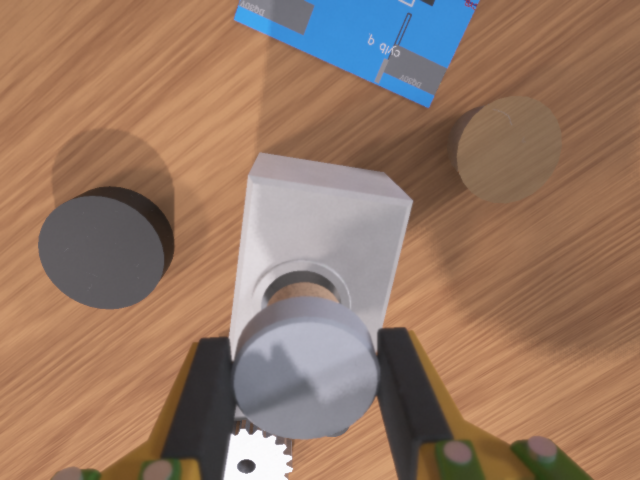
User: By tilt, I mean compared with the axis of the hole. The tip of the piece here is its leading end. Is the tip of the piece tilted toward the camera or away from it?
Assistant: toward

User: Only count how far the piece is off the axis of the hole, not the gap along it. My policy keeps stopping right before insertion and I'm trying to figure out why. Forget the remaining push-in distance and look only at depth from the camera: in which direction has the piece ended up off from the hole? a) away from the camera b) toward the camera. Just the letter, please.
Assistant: b

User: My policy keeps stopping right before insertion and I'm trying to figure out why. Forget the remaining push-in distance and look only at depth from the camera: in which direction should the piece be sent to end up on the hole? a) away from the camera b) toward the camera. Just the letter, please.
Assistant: a

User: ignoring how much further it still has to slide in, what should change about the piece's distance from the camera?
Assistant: make it farther
